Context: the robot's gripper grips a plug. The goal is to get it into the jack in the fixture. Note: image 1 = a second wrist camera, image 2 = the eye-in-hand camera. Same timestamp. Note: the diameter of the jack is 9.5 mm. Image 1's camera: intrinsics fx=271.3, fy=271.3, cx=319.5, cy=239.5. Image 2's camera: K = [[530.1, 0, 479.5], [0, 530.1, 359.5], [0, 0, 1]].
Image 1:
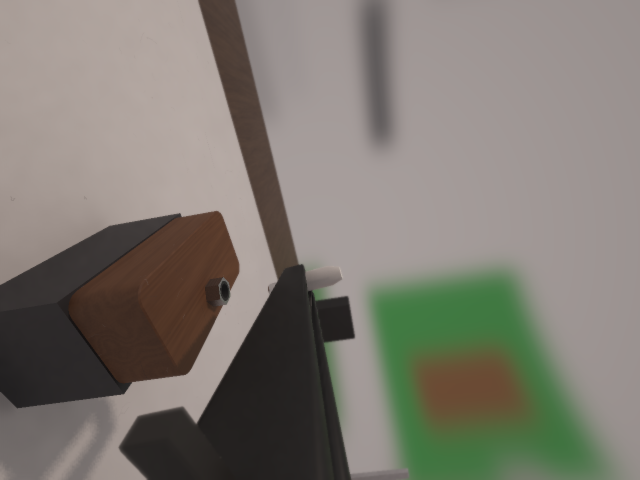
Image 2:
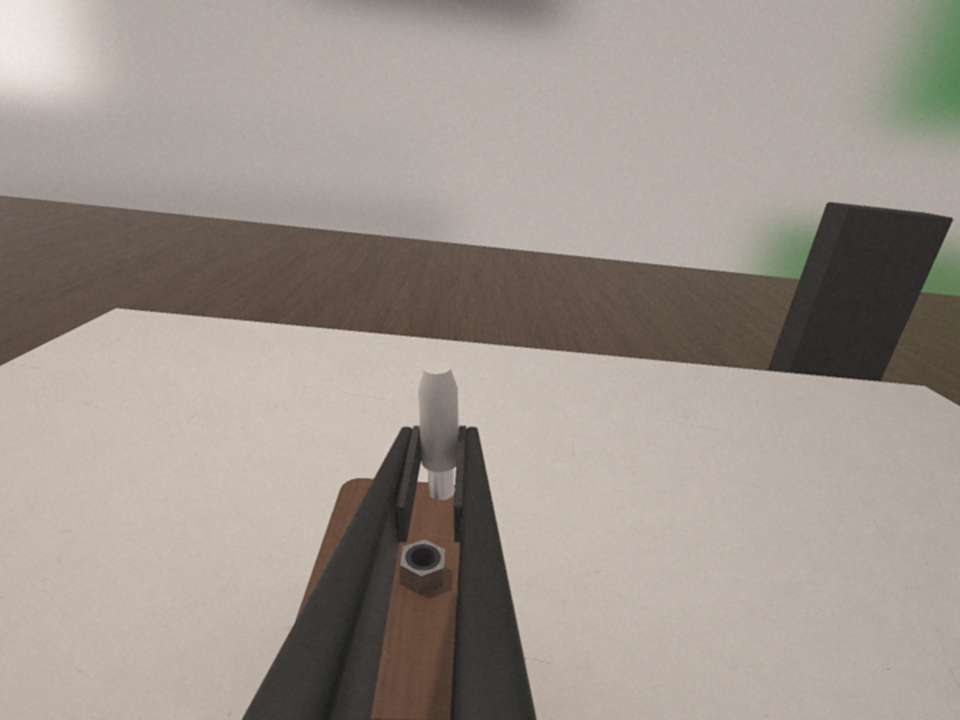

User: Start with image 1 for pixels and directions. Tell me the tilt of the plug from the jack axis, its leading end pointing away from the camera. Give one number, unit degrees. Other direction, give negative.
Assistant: +3
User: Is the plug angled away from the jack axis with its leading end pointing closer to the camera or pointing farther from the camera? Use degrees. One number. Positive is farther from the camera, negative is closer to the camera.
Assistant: +3
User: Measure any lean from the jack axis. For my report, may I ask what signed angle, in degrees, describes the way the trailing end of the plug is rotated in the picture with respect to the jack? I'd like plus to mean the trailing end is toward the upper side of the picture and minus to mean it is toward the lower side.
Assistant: +5°
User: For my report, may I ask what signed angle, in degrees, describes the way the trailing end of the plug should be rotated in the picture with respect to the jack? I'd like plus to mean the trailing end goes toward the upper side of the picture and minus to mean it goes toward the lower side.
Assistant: -5°
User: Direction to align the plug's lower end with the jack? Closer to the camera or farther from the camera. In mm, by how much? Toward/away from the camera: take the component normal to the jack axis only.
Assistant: 1.7 mm closer
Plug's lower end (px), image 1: [269, 290]
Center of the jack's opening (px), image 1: [224, 290]
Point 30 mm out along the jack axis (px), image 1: [268, 283]
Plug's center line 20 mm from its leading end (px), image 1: [298, 283]
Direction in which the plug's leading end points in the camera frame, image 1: [-0.96, 0.26, 0.11]
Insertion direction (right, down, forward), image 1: [-0.98, 0.16, 0.07]
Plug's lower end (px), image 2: [441, 495]
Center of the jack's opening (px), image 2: [423, 557]
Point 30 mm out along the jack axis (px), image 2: [428, 491]
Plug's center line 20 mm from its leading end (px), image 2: [439, 445]
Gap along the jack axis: 29.5 mm
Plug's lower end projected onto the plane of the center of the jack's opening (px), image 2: [435, 559]
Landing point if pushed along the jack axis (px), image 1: [226, 297]
